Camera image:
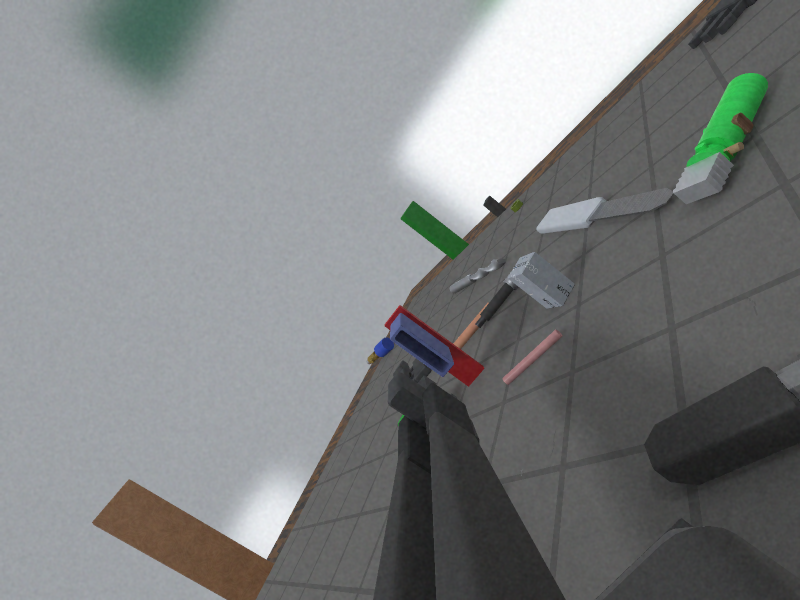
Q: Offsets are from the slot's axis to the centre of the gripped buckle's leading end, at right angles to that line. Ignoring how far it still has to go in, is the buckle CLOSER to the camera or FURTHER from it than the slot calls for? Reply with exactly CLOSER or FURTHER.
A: CLOSER
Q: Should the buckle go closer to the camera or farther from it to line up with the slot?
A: Farther
